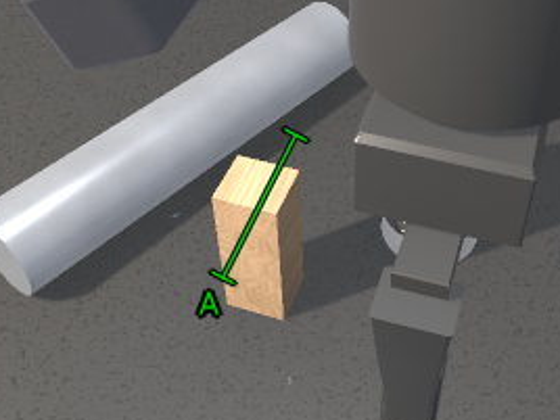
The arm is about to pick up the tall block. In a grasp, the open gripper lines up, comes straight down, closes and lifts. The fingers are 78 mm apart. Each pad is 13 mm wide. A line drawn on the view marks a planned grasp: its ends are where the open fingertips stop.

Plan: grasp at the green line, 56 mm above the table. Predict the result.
It's held firmly, and lifts cleanly.
